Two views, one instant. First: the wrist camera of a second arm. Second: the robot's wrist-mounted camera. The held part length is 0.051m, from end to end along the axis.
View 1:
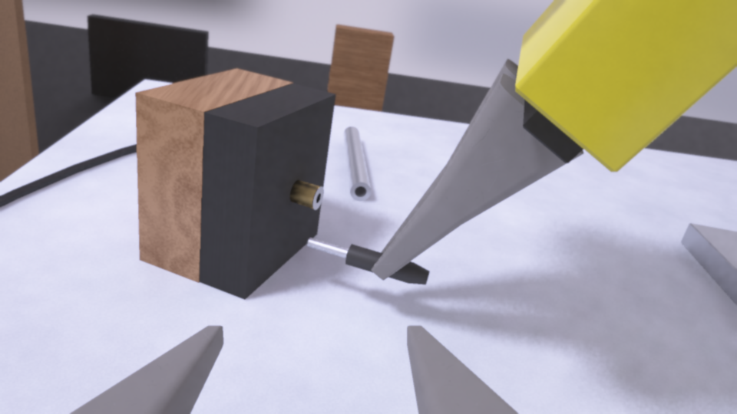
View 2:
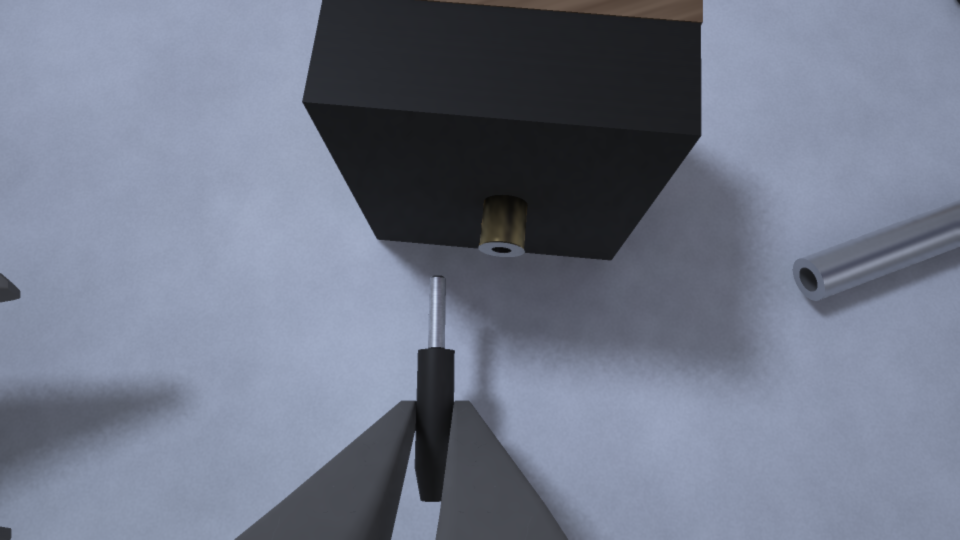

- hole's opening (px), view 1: (318, 198)
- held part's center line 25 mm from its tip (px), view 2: (435, 380)
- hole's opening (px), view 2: (501, 249)
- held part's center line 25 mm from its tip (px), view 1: (365, 259)
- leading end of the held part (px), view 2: (437, 276)
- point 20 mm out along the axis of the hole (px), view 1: (361, 211)
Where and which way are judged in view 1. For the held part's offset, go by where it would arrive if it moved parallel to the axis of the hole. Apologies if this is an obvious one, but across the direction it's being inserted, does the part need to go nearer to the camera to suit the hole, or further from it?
further
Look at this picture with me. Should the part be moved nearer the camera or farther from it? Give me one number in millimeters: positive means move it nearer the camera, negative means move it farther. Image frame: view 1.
-6.5 mm
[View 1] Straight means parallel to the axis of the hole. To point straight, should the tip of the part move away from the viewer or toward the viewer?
away
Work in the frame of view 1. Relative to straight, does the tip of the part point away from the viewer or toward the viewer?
toward
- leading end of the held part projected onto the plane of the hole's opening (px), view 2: (439, 260)
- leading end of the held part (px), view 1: (308, 241)
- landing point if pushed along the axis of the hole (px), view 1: (299, 238)
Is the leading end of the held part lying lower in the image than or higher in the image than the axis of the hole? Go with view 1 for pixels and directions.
lower
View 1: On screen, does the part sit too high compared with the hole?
No
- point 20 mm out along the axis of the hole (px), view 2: (493, 338)
